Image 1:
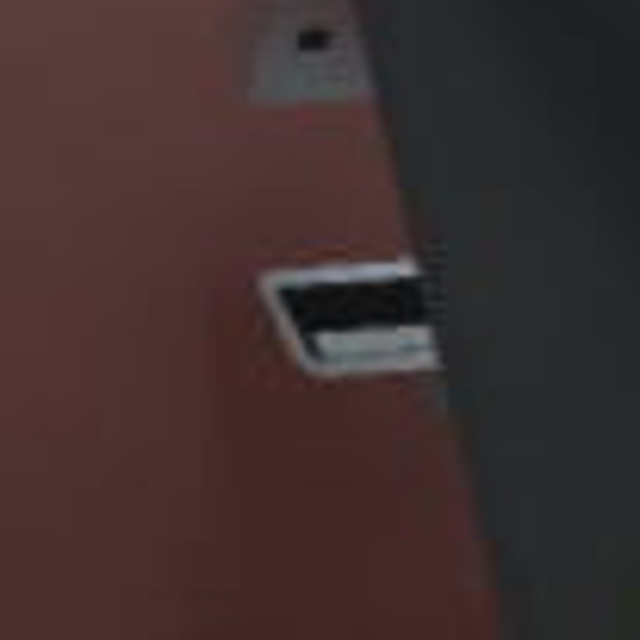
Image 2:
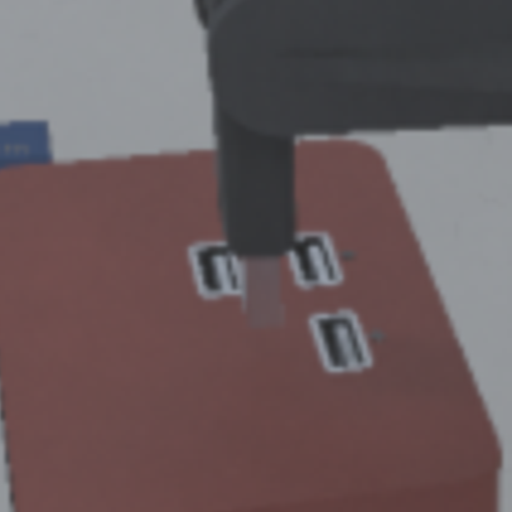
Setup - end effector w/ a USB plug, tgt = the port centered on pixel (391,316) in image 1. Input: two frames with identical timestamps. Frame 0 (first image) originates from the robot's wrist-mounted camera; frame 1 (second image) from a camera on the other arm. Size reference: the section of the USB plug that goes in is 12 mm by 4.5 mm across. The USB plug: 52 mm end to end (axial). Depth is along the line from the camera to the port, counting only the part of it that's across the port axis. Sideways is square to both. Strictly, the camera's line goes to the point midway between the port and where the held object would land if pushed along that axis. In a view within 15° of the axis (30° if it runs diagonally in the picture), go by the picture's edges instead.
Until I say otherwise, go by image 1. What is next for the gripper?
Twist the USB plug 2.7° counterclockwise, as seen from its top. Shift the USB plug 7 mm right and 8 mm toward the camera. Then guide it straight in.
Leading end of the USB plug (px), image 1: (322,72)
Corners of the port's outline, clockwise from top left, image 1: (273,287), (467,272), (511,345), (312,361)
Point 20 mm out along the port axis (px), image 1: (466,80)
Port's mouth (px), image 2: (340,341)
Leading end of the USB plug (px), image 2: (260,303)
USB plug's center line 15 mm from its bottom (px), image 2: (256,207)
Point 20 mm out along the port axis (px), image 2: (337,216)
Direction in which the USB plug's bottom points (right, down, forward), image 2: [-0.07, 0.75, 0.66]
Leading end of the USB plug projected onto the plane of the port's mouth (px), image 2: (263,351)
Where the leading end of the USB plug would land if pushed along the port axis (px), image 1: (298,158)

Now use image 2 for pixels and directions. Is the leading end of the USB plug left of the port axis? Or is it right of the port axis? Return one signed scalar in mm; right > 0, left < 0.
-11
